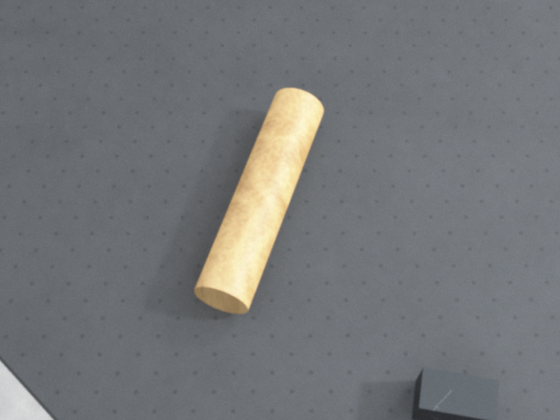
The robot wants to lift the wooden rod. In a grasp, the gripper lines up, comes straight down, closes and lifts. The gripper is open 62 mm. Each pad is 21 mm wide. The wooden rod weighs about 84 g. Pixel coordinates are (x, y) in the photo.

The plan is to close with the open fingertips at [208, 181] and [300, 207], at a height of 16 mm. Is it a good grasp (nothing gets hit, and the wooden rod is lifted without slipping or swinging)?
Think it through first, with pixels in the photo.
Way in: clear.
The fingers overlap it by 19 mm from their tips.
Width at the pads: 34 mm
Once gripped, the pads press on it head-on.
Weight: about 84 g
Center of mass: [262, 197], 1 mm horizontally from the middle of where it's gripped
The pads can hold that.
Answer: Yes.
